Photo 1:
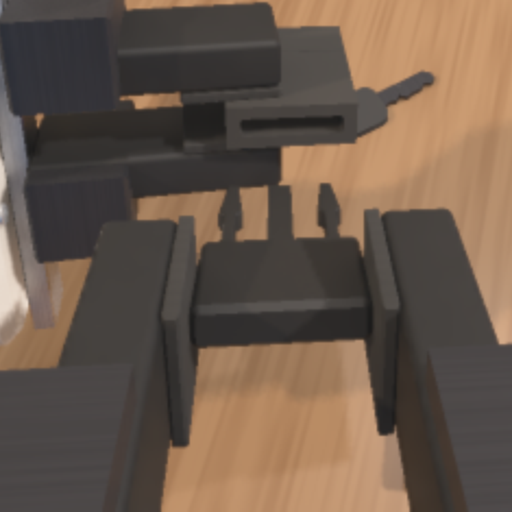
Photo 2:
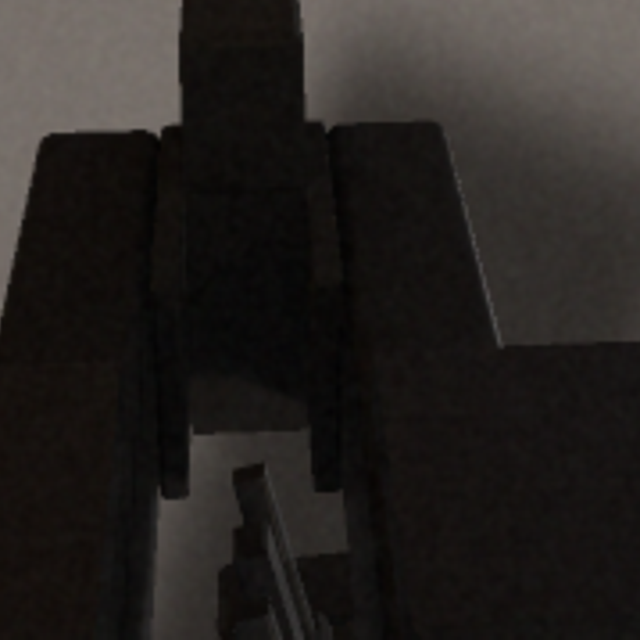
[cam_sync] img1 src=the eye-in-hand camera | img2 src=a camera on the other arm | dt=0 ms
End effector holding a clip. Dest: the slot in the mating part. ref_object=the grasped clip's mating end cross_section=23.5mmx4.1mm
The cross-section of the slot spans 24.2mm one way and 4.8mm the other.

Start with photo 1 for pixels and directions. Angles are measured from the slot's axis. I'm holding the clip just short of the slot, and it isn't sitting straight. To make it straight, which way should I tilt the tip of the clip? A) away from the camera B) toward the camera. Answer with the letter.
B

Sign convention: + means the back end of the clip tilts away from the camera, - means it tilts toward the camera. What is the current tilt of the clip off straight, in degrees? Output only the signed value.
-13

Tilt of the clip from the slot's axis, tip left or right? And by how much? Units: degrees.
1° right

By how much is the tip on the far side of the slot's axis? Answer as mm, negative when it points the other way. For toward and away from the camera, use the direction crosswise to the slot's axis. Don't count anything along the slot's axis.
0.1

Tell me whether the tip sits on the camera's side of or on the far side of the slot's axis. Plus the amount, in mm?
0.1 mm to the far side

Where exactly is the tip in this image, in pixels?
(279, 193)

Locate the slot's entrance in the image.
(292, 126)

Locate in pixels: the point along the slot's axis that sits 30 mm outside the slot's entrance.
(300, 209)

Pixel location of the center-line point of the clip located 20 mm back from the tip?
(280, 240)

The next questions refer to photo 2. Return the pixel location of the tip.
(249, 537)

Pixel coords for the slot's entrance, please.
(247, 327)

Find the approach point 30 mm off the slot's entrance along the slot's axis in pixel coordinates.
(252, 548)

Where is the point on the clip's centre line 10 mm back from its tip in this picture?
(271, 607)

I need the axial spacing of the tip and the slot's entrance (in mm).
24.4

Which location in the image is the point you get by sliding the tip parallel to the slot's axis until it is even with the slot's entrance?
(245, 352)

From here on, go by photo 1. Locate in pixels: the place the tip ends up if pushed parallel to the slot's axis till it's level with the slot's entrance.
(275, 128)

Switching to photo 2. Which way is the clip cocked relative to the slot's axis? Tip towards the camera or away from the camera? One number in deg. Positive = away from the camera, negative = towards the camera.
2
